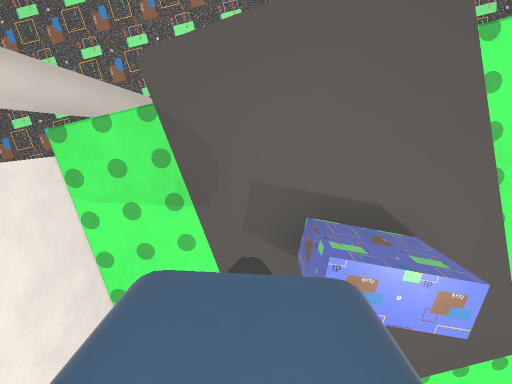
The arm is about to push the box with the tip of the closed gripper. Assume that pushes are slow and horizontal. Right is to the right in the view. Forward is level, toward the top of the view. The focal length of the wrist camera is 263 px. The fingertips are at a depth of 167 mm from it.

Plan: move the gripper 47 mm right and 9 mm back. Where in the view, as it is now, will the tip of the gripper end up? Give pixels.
[322, 273]

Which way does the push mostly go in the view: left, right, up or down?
right

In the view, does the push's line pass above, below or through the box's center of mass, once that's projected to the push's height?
Through it

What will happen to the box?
It slides along with almost no turn.
